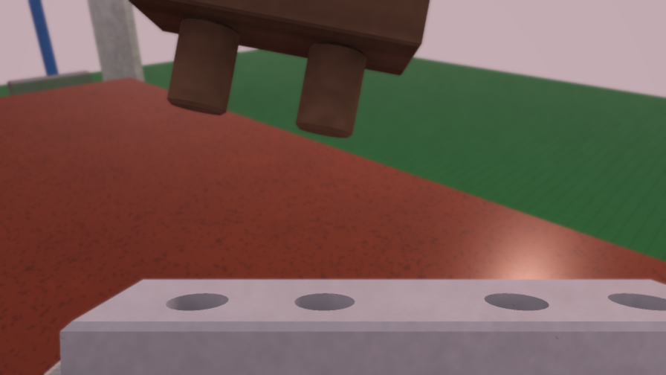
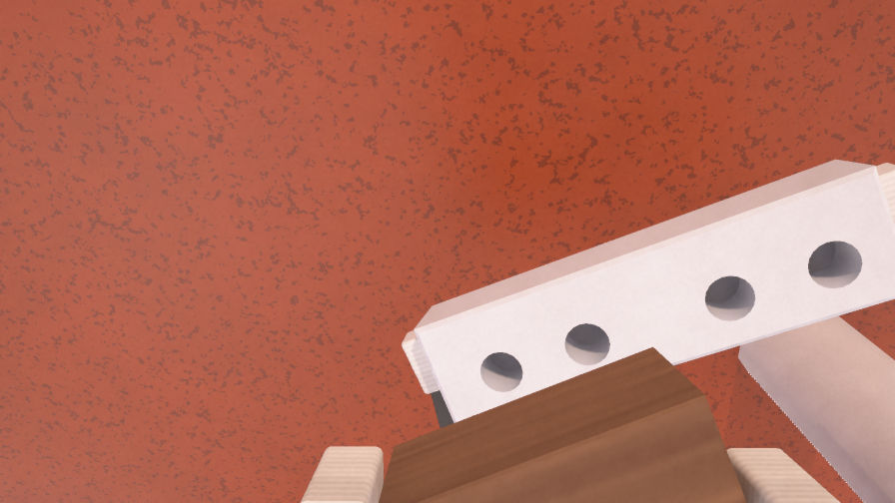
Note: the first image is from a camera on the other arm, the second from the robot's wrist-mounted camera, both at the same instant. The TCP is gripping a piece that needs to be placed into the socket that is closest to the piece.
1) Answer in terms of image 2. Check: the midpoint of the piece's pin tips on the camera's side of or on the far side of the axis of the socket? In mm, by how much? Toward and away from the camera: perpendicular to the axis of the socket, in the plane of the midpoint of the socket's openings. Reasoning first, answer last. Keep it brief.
Image 2: leading end at (534, 417), socket at (543, 358)
Image 1: leading end at (260, 121), socket at (261, 301)
Let g be the gap along the axis, d the offset away from image 2's camera, and s the offset to the right in image 2
s ≈ -0.1 mm
In image 2 it looks 10.3 mm out along the axis: 0.37 g + 0.93 d = 10.3
In image 1 it looks 27.1 mm out along the axis: 0.96 g - 0.22 d - 0.17 s = 27.1
Solving: g = 28.2 mm, d = -0.1 mm
Answer: Camera's side, 0.1 mm
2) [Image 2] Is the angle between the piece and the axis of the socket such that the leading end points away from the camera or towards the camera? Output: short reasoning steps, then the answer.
Leading end at (534, 417)
20 mm back along its center line: (548, 469)
If it were straight, that would be at (525, 480)
The difference has a component of 14.2 px towards the camera
At about 6.23 px/mm, that's 14.2 / 6.23 = 2.3 mm
Its back end leans asin(2.3 / 20) = 7° that way, so its leading end points away from the camera
Answer: Away
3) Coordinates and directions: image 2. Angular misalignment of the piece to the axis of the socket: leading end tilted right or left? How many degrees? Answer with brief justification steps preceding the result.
Leading end at (534, 417)
20 mm back along its center line: (548, 469)
If it were straight, that would be at (525, 480)
The difference has a component of 20.6 px right
At about 7.08 px/mm, that's 20.6 / 7.08 = 2.9 mm
Its back end leans asin(2.9 / 20) = 8° that way, so its leading end points left
Answer: Left, 8°
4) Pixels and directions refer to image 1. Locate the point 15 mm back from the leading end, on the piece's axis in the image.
(277, 25)
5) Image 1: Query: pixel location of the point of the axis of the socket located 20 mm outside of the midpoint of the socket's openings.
(260, 173)
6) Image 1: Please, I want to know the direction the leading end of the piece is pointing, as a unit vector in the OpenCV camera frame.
[-0.18, 0.98, 0.01]
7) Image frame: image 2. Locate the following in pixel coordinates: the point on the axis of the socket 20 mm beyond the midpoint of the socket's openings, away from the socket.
(537, 397)
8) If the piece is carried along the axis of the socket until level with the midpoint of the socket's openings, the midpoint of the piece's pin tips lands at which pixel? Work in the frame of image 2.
(543, 358)
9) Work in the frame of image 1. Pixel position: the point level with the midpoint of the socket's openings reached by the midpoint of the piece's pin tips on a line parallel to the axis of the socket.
(261, 301)
